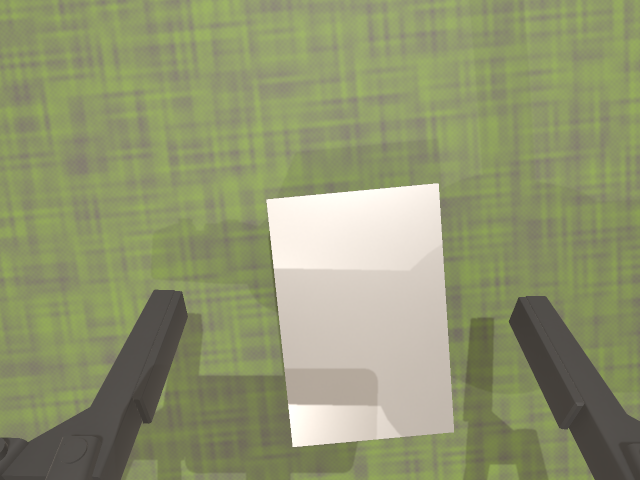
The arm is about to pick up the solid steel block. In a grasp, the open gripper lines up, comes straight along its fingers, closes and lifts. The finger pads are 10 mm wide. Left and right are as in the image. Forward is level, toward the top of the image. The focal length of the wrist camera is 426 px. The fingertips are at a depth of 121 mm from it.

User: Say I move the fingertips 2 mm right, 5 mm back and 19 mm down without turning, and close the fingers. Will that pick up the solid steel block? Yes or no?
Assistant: Yes

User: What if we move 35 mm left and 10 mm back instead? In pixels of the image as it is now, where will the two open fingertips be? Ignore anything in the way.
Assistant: [63, 339] and [389, 344]

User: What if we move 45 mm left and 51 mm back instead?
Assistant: [37, 472] and [351, 476]
